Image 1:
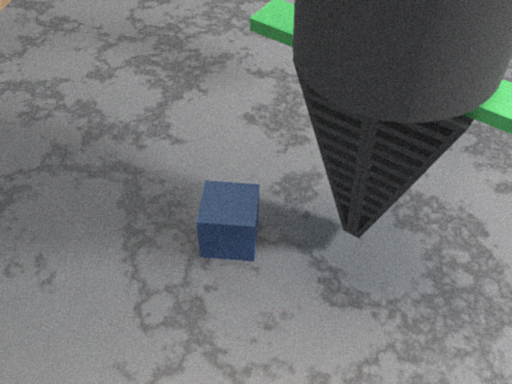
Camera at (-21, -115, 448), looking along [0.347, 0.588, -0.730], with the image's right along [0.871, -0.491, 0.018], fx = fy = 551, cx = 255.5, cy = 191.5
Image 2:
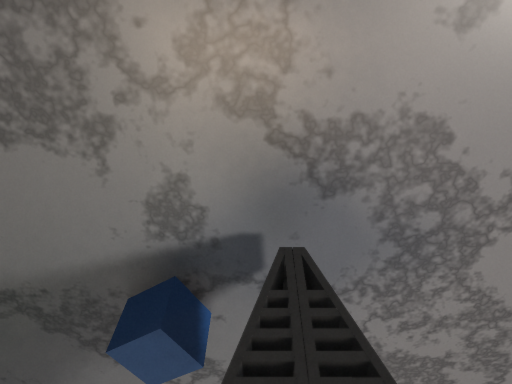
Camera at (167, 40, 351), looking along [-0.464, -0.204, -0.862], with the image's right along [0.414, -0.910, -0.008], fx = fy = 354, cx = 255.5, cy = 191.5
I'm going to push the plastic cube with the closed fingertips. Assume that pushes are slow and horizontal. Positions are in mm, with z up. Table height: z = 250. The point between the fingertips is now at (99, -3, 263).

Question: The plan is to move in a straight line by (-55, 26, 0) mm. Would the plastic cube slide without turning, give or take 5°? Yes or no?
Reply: No
